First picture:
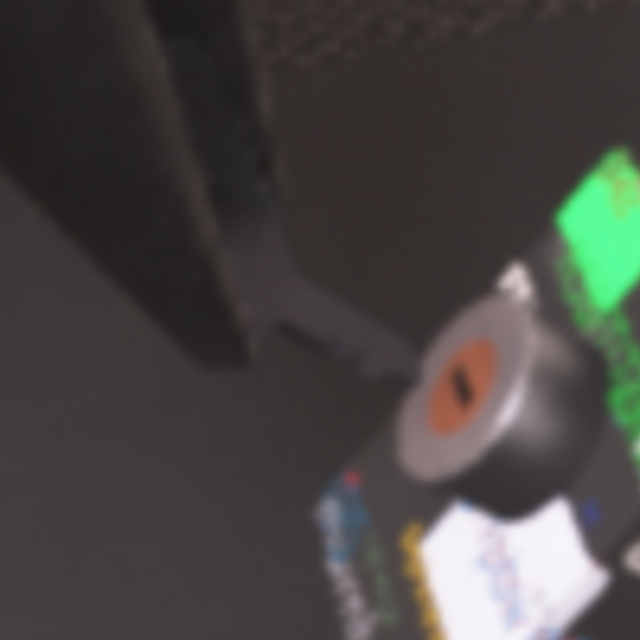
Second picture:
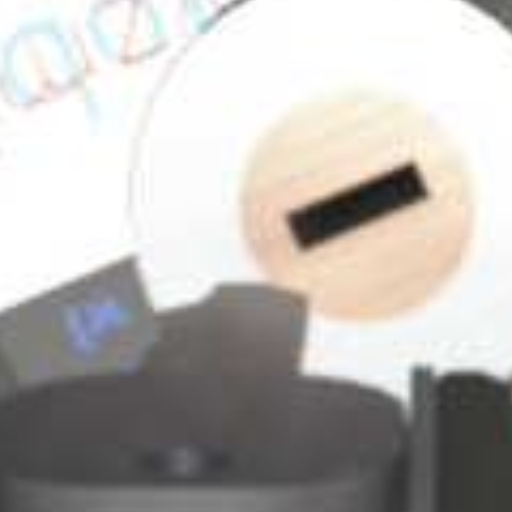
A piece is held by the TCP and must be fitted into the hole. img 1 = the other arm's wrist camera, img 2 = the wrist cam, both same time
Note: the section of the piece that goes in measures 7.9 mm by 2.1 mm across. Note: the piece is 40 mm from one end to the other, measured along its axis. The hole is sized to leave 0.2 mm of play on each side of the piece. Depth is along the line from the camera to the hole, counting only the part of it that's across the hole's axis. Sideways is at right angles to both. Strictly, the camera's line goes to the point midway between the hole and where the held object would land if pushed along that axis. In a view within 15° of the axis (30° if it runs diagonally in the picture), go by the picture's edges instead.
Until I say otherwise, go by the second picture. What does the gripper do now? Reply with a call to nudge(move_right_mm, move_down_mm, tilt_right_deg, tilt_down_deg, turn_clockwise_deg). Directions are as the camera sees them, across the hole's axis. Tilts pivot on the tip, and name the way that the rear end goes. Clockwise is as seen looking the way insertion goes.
nudge(5.9, -3.4, -3, 0, -24)
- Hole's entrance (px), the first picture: [462, 387]
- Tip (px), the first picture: [417, 380]
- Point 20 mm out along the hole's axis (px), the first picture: [337, 318]
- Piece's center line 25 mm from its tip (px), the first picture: [255, 284]
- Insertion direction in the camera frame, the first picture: [0.81, 0.32, 0.49]
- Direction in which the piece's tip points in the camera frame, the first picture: [0.80, 0.36, 0.48]
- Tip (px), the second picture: [238, 299]
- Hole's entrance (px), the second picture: [357, 206]
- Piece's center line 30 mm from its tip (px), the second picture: [195, 456]
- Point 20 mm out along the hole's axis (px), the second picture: [332, 279]
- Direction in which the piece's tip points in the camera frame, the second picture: [-0.01, -0.28, 0.96]
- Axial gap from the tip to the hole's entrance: 9.5 mm
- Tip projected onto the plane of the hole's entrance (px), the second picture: [255, 263]
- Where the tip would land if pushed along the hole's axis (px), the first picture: [476, 412]
